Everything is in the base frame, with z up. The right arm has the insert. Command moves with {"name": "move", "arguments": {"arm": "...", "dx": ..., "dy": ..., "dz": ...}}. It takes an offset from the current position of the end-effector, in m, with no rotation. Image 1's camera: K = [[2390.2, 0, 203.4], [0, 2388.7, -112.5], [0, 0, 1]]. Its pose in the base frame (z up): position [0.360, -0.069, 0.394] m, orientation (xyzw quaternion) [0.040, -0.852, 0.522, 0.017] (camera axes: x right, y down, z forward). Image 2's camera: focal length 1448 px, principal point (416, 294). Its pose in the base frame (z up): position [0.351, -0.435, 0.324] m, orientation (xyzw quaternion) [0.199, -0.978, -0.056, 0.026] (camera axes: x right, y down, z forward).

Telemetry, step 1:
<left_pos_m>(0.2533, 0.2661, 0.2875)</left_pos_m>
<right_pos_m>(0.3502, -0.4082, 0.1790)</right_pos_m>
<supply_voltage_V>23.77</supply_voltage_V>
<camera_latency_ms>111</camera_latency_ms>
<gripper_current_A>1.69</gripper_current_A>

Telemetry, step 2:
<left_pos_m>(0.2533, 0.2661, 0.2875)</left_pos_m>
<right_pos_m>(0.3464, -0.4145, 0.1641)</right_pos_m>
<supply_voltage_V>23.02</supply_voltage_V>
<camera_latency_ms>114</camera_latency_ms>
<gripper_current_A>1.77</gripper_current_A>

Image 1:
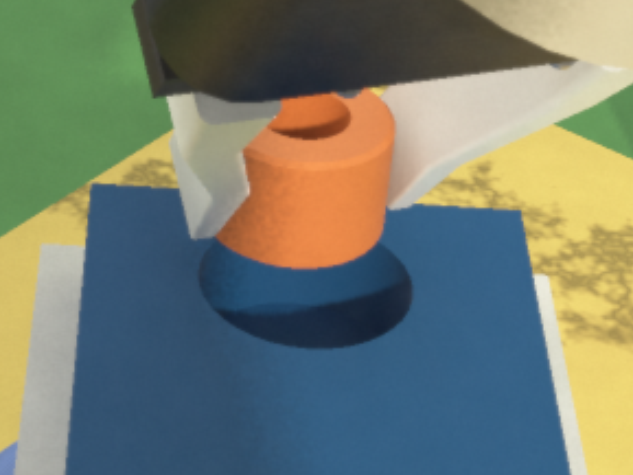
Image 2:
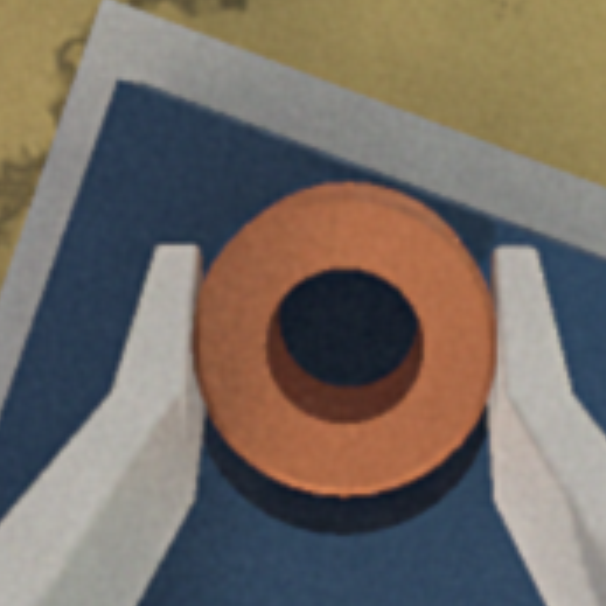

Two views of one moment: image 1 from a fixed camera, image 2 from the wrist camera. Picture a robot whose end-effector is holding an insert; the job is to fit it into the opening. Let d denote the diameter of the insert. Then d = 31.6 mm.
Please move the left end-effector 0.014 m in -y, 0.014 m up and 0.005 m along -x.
{"name": "move", "arguments": {"arm": "left", "dx": -0.0050, "dy": -0.0140, "dz": 0.0140}}

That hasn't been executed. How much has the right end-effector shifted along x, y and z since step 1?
(-0.0038, -0.0063, -0.0149)

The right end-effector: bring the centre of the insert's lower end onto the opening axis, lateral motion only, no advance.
{"name": "move", "arguments": {"arm": "right", "dx": -0.0030, "dy": 0.0091, "dz": 0.0000}}
